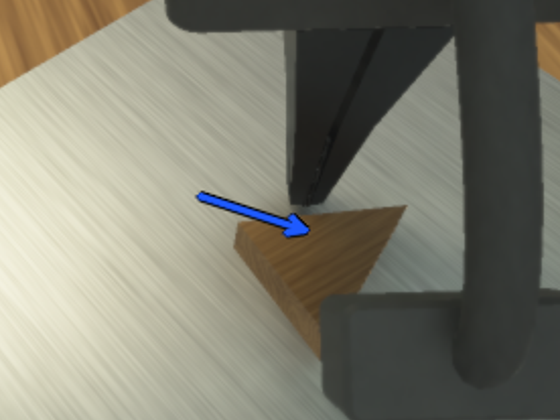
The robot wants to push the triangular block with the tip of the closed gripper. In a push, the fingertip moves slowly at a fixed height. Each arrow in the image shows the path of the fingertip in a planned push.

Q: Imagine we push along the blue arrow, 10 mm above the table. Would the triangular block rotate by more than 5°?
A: No
